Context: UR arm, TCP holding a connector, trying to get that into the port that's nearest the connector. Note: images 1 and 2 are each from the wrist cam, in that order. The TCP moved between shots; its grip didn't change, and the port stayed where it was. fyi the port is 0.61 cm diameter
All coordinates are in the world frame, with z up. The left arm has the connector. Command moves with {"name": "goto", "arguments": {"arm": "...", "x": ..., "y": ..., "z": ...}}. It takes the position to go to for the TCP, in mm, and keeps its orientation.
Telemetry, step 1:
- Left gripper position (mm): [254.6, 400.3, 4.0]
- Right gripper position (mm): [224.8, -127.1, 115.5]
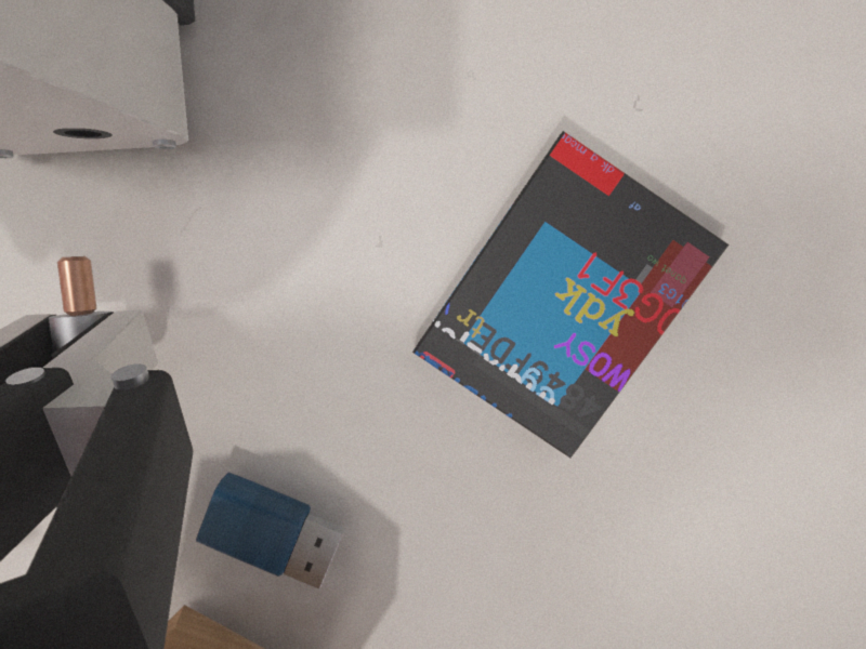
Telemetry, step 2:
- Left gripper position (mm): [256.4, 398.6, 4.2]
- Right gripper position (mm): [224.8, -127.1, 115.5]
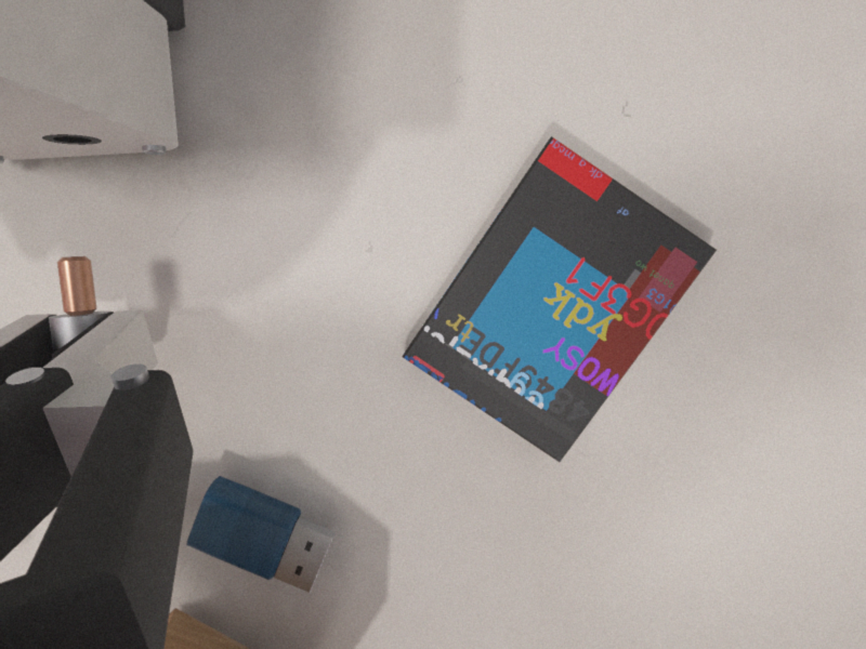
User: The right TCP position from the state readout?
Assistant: [224.8, -127.1, 115.5]
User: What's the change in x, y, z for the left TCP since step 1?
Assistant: [1.8, -1.7, 0.2]
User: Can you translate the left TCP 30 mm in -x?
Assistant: {"name": "goto", "arguments": {"arm": "left", "x": 226.4, "y": 398.6, "z": 4.2}}
